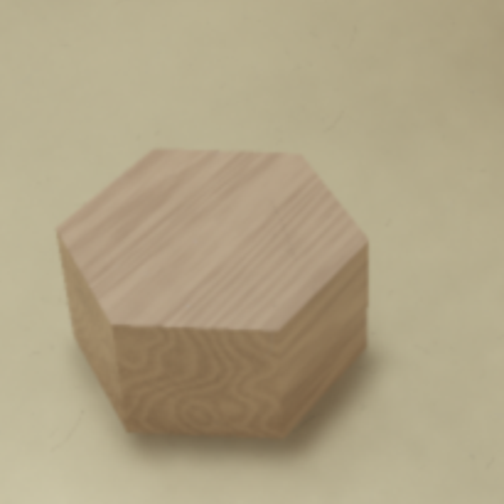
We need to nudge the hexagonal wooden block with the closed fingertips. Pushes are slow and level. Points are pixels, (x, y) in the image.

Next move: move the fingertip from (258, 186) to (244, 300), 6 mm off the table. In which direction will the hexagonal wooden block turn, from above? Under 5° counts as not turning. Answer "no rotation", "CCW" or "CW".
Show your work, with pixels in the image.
In the image, it goes mostly down.
The center of mass is at (216, 289). Projected to the push's height, it's at (219, 325).
The push's line passes right of the center of mass.
Pushing down, right of the center of mass, turns it clockwise.
Answer: CW
